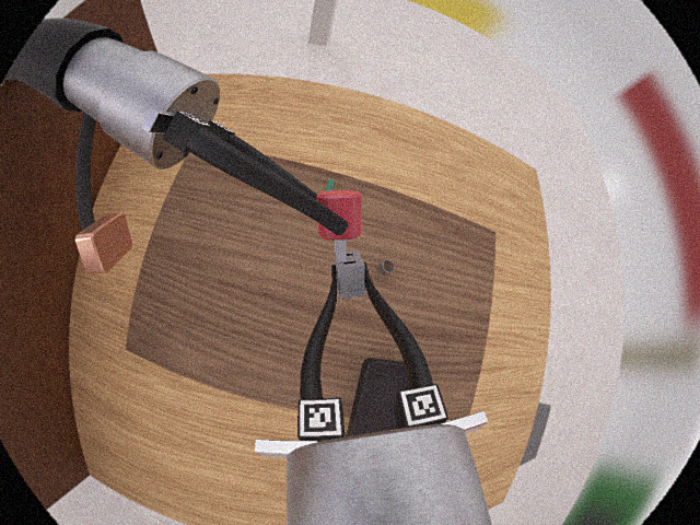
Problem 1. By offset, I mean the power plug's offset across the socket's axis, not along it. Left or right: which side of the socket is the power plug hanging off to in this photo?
left

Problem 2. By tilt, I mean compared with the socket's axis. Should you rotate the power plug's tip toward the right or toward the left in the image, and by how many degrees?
Toward the right, 3°

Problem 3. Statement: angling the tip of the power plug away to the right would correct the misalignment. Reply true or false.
true

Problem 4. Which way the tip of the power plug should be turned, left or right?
It should be turned to the right.
